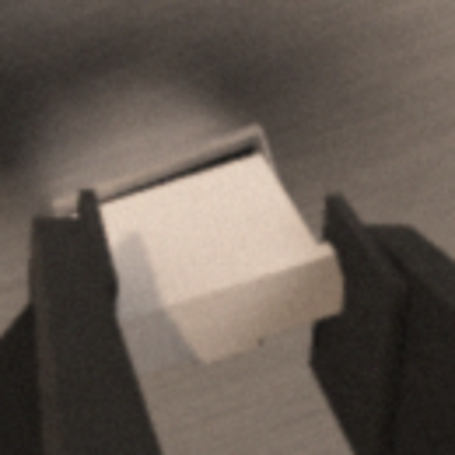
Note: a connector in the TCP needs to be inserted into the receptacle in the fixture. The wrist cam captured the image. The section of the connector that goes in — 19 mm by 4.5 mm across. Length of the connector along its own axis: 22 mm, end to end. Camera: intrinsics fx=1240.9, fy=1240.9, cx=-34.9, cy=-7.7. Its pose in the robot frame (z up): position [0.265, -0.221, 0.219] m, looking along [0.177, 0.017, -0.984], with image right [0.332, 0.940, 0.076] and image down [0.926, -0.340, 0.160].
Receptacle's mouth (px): (168,200)
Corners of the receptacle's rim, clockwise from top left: (67,212), (254,144), (268,188), (83,256)
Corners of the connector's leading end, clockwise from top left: (70,213), (259,152), (272,193), (84,253)
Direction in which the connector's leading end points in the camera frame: [0.00, -0.24, 0.97]
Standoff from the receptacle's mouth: 1 mm
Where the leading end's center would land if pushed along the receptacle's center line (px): (168,199)
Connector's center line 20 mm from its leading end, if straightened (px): (230,285)
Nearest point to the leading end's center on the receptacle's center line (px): (171,204)
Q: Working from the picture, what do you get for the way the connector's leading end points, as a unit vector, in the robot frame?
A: [-0.06, 0.10, -0.99]
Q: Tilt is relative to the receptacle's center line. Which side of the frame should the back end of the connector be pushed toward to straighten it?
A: Right
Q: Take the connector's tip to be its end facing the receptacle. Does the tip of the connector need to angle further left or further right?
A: Further left
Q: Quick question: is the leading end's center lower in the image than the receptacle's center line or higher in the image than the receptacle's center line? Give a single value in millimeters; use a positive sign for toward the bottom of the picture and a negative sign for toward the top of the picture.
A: 0
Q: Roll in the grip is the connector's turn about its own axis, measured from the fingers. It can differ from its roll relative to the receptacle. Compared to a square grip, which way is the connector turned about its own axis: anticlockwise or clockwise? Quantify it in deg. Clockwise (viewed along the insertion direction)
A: Anticlockwise, 21°
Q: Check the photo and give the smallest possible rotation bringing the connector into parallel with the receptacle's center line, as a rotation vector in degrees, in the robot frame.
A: [-6, -3, 0]
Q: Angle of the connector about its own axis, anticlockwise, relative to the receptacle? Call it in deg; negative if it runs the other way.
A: 0
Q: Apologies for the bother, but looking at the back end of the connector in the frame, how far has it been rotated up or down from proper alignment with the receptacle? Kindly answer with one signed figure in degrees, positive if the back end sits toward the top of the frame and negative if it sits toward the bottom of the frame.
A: -5°
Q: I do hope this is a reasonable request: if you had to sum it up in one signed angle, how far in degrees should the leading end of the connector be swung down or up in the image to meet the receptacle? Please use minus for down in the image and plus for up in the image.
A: -5°
